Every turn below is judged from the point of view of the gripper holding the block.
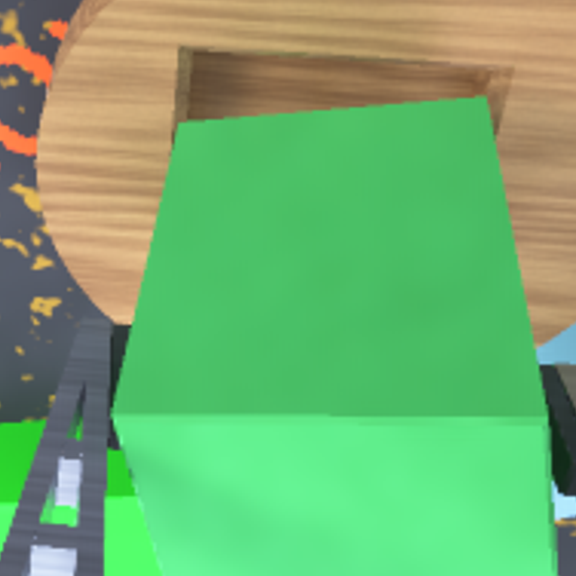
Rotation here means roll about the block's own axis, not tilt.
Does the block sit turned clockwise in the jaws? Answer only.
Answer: no
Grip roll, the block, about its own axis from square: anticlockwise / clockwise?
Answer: anticlockwise
